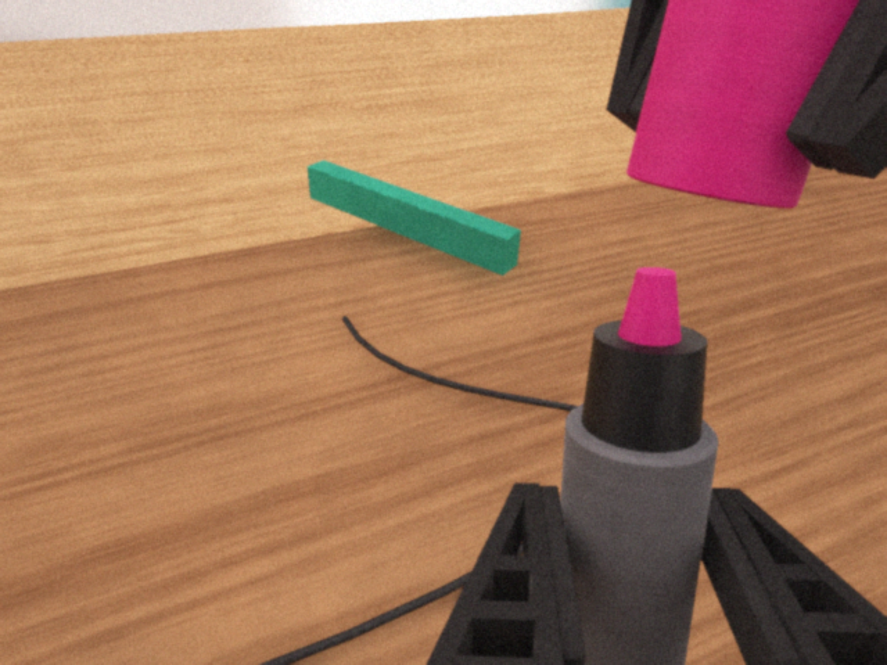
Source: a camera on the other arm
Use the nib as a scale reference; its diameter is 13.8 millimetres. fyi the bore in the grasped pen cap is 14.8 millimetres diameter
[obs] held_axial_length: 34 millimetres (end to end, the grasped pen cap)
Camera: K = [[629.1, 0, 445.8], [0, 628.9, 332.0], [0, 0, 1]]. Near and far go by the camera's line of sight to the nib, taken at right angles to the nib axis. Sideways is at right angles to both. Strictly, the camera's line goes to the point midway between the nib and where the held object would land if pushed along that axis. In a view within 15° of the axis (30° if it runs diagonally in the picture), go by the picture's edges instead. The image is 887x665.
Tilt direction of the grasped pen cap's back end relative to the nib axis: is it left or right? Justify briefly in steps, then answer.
Leading end at [707, 190]
10 mm back along its center line: [737, 90]
If it were straight, that would be at [720, 89]
The difference has a component of 17.3 px right
At about 10.77 px/mm, that's 17.3 / 10.77 = 1.6 mm
Its back end leans asin(1.6 / 10) = 9° that way, so its leading end points left
=> right
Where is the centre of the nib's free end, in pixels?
[656, 271]
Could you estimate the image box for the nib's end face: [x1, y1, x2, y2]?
[636, 267, 675, 275]
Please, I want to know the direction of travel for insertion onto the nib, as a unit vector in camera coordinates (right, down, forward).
[0.00, 0.95, 0.32]
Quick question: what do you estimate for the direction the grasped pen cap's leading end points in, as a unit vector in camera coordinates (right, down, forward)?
[-0.15, 0.92, 0.35]
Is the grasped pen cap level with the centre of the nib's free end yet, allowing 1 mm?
no
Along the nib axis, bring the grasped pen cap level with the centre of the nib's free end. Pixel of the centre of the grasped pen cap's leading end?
[697, 271]
